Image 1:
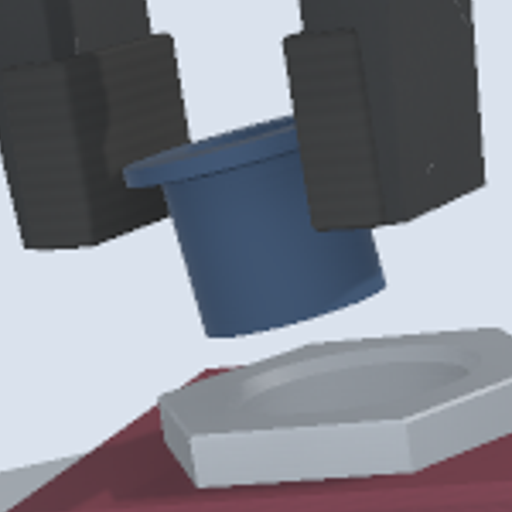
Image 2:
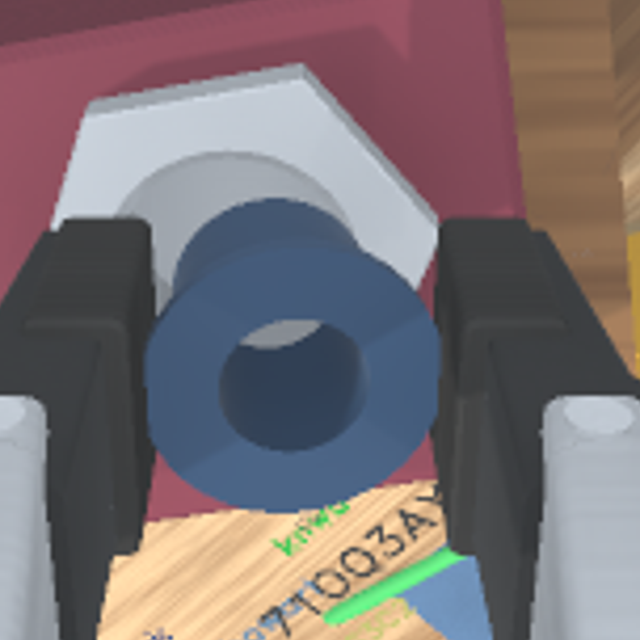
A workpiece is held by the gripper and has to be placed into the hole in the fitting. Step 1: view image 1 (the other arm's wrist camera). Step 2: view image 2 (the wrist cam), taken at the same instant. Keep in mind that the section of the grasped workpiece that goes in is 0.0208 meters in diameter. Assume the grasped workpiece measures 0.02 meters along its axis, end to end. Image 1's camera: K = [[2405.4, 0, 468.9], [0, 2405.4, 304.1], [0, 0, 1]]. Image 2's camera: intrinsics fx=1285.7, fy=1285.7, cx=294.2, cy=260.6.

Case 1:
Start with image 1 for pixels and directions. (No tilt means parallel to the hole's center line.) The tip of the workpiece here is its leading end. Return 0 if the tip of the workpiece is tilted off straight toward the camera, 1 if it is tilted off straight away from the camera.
0

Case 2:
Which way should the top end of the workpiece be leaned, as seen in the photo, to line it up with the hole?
Right

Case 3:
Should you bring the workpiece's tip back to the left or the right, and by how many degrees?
The left, 7°

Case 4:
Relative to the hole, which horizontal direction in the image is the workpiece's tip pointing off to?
Right

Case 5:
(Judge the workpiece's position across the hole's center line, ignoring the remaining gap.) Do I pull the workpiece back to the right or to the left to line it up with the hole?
right

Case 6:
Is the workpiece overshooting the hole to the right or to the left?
left
